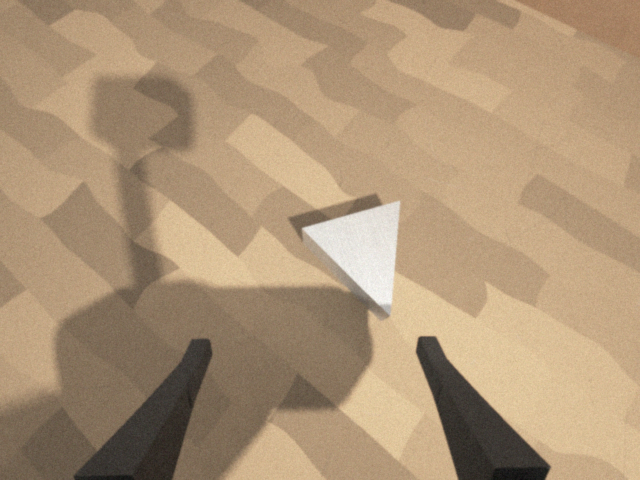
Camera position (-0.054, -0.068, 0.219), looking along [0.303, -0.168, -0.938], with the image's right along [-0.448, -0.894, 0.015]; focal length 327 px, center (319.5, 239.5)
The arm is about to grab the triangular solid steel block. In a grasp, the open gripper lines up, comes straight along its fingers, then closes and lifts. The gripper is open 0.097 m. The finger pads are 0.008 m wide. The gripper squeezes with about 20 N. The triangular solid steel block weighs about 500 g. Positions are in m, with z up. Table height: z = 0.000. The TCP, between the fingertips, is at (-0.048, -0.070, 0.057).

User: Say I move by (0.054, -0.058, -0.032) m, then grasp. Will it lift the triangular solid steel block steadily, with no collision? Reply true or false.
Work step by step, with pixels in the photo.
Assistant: Open fingertips: (282, 227) and (432, 226)
Their height above the table: 0.024 m
Way in: clear.
The fingers overlap it by 0.010 m from their tips.
Width at the pads: 0.061 m
Once gripped, the pads press on it about 5° from head-on.
Weight: about 500 g
Center of mass: (360, 252)
The pads can hold that.
Answer: true

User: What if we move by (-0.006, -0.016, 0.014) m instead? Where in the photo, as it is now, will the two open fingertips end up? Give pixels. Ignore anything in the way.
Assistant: (242, 341) and (464, 338)

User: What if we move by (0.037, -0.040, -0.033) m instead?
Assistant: (268, 262) and (424, 261)

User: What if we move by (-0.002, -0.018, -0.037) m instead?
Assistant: (261, 338) and (426, 336)

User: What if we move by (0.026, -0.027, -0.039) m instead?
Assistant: (257, 290) and (412, 288)
